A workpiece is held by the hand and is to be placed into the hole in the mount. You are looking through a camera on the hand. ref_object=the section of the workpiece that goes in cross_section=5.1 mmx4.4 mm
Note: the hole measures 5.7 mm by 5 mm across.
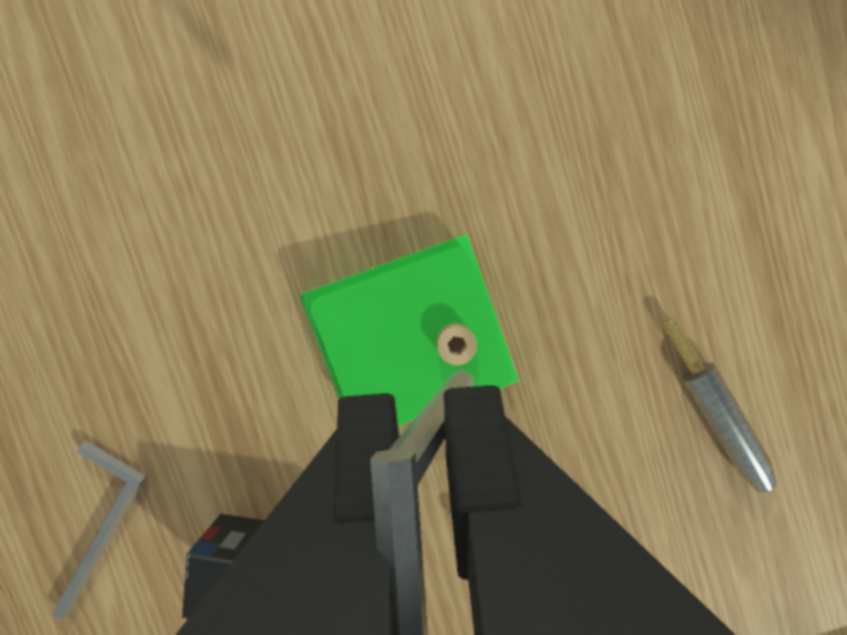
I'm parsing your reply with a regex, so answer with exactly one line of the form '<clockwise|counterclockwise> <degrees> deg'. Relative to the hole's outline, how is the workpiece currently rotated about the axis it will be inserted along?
clockwise 15.9 deg
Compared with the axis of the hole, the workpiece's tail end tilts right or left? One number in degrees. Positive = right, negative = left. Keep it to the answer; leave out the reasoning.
-12.0
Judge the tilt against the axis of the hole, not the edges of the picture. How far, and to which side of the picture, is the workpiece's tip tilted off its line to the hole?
12.0° to the right
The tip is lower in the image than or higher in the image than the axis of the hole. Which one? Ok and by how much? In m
0.0023 m higher
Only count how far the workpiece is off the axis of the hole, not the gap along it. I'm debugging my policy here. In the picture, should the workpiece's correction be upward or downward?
Downward
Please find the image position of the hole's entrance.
(457, 345)
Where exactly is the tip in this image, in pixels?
(461, 381)
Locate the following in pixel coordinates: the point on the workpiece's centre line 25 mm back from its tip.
(441, 411)
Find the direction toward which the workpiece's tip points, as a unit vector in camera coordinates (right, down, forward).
[0.18, -0.07, 0.98]
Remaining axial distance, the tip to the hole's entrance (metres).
Can't tell exactly from nearly end-on: about 0.0430 to 0.0620 m. A side view would help.
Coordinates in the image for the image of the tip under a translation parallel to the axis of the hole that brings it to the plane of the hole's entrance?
(445, 337)
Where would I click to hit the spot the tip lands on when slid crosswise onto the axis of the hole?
(478, 393)
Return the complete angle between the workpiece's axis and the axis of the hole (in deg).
12.2
